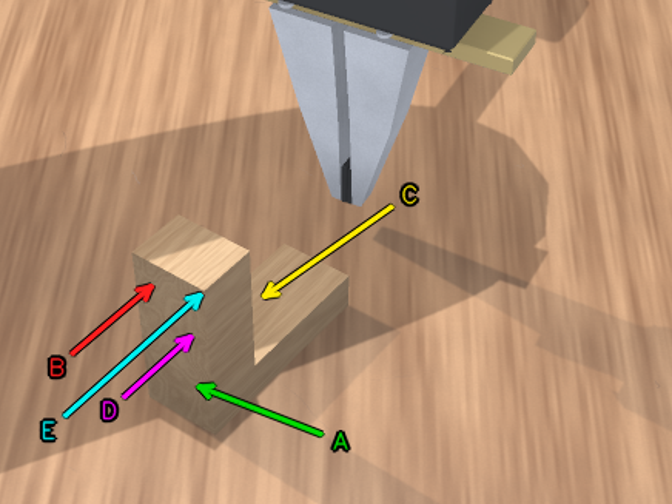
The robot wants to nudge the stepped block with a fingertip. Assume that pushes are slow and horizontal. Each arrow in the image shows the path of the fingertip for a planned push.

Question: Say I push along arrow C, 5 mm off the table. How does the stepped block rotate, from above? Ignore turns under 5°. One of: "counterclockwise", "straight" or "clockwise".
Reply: counterclockwise
